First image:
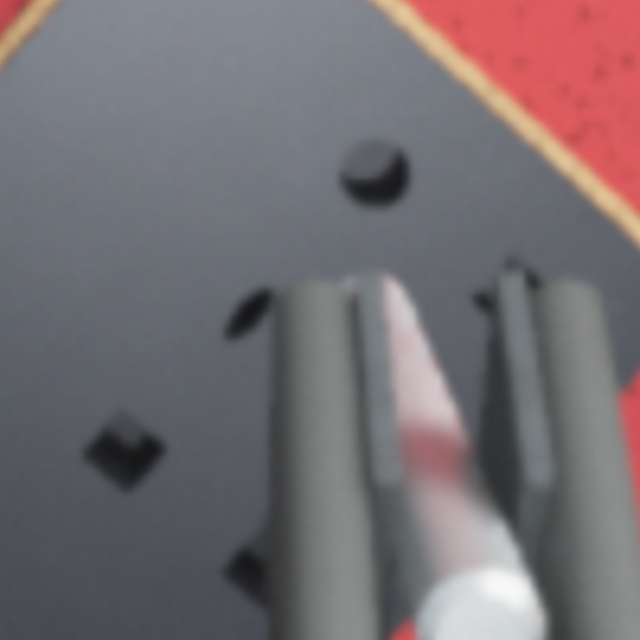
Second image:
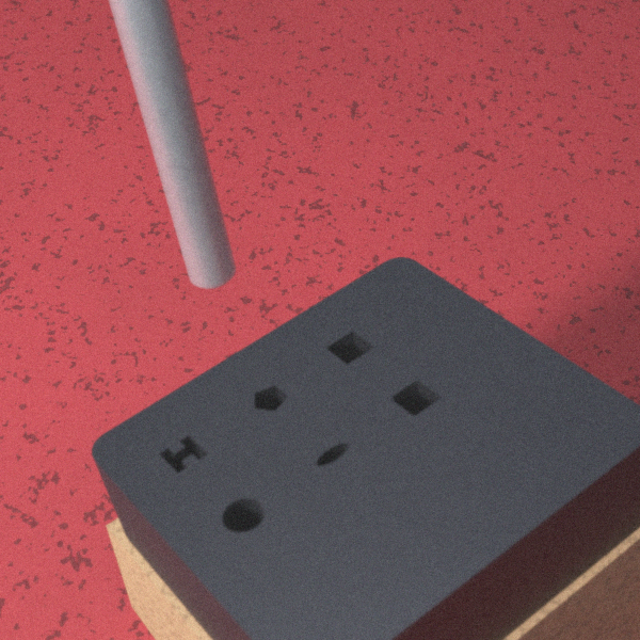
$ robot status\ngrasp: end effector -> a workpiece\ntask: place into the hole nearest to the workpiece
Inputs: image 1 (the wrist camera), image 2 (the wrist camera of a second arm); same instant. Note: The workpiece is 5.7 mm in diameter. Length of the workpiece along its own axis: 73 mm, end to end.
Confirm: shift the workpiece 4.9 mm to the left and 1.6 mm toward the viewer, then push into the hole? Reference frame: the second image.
Yes. It's already straight, so go ahead.
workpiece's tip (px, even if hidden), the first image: (366, 309)
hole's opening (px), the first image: (375, 174)
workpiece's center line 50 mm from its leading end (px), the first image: (433, 498)
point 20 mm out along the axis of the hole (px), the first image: (394, 211)
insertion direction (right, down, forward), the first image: [0.00, -0.22, 0.97]
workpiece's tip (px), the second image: (214, 277)
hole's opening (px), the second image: (243, 515)
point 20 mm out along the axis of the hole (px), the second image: (214, 420)
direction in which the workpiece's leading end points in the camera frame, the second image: [0.14, 0.74, 0.66]
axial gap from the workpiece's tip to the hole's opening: 41.9 mm
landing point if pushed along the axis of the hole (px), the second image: (273, 497)
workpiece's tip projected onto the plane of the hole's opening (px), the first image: (333, 214)
